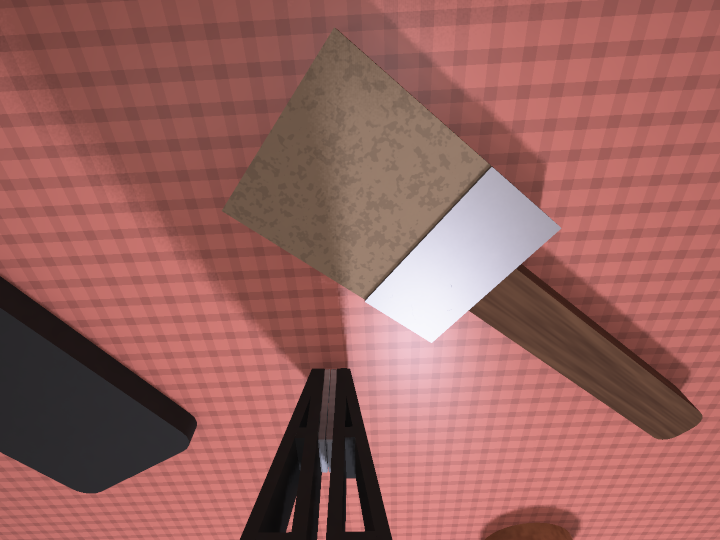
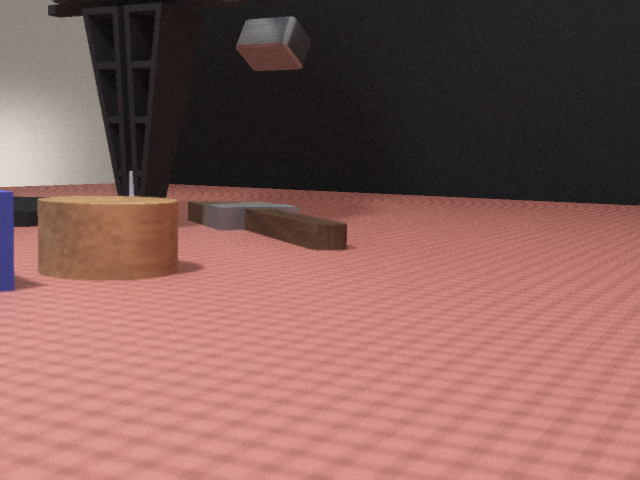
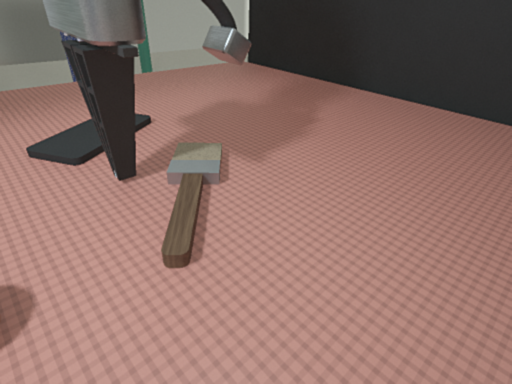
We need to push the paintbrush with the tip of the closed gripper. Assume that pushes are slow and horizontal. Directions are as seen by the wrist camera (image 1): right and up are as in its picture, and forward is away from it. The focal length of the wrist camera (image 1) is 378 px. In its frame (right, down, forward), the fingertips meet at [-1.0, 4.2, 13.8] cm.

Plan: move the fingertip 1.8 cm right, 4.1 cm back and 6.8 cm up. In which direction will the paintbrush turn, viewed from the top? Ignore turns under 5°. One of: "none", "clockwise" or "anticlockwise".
clockwise
